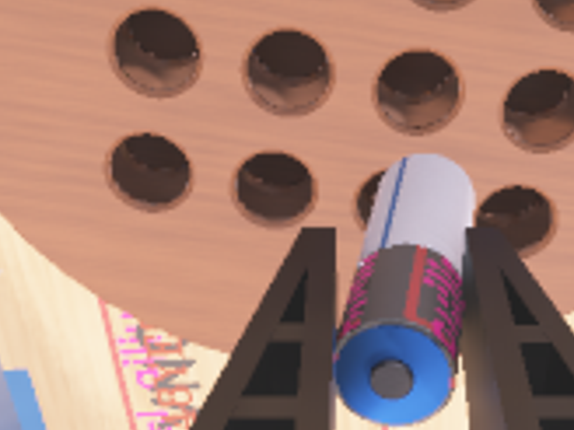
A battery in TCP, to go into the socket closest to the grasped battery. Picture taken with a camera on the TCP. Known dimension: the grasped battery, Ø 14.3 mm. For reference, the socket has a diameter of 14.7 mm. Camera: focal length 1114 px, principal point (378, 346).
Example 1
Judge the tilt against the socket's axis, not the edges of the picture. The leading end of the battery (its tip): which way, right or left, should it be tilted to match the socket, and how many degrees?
Left, 7°
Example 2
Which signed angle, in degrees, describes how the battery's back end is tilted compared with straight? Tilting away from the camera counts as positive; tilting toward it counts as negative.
-6°
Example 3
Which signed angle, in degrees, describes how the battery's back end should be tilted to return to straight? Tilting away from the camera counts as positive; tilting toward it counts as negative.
+6°
